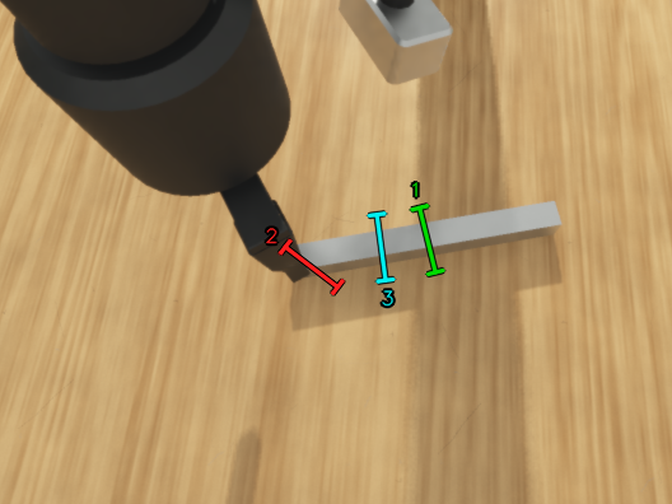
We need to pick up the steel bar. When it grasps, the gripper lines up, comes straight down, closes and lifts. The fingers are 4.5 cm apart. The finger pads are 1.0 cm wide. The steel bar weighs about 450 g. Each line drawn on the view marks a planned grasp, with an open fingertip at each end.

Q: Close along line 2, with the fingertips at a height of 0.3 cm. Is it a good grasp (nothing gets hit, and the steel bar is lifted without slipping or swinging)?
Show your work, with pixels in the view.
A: Open fingertips: [285, 247] and [337, 287]
Way in: clear.
The fingers overlap it by 1.7 cm from their tips.
Width at the pads: 2.5 cm
Once gripped, the pads press on it about 15° from head-on.
Weight: about 450 g
Center of mass: [426, 239], 7.8 cm horizontally from the middle of where it's gripped
That's more twist than the pads can resist.
Answer: No
